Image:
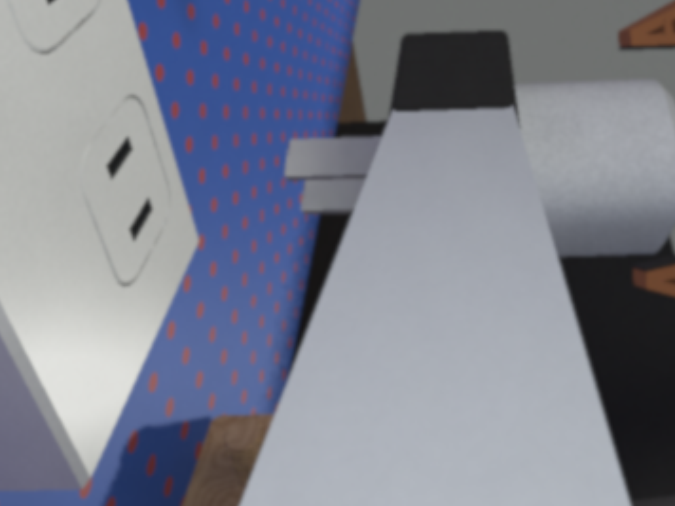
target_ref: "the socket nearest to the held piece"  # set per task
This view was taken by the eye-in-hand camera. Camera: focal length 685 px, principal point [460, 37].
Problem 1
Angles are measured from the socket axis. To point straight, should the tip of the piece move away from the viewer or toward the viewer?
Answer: away
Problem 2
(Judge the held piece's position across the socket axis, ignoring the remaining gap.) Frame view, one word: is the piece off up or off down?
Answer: up
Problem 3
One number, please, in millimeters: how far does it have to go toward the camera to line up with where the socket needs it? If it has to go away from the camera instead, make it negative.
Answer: +1 mm
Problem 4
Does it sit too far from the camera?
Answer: Yes.
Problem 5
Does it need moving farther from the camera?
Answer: No.
